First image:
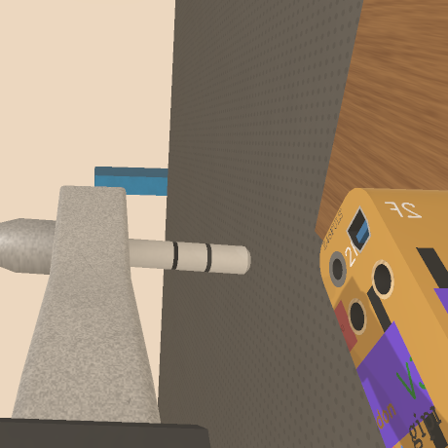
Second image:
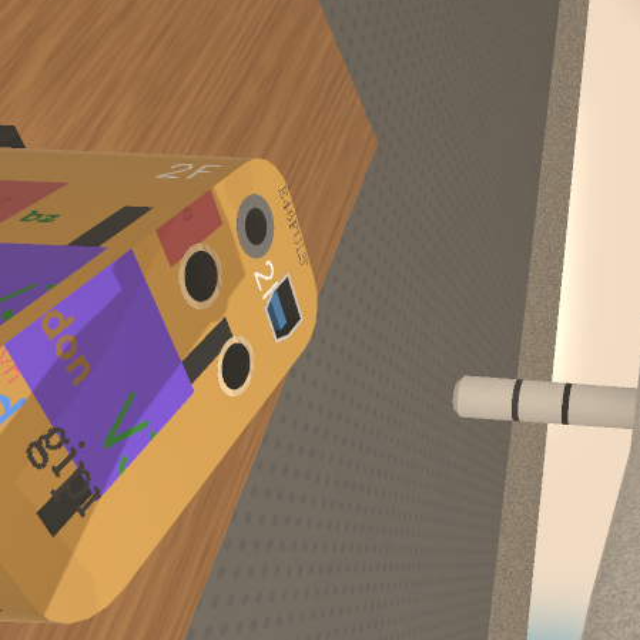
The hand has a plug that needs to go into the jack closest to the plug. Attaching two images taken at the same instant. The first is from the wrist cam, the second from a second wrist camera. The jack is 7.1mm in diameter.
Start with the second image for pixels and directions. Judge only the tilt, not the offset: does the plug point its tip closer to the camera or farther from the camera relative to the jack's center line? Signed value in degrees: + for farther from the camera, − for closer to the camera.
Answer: -2
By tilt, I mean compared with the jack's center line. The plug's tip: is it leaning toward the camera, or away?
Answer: toward
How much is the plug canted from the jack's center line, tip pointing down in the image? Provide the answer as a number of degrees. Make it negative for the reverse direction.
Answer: -2
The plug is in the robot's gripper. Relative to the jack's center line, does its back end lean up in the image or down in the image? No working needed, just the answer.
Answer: Down
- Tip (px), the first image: (247, 260)
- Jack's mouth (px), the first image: (382, 279)
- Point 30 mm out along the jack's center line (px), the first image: (253, 275)
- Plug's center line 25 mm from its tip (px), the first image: (138, 253)
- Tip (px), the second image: (457, 395)
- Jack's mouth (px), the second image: (236, 366)
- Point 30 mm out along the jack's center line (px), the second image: (436, 374)
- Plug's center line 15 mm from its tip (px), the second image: (554, 402)
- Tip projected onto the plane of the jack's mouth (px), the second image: (247, 386)
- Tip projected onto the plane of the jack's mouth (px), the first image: (389, 265)
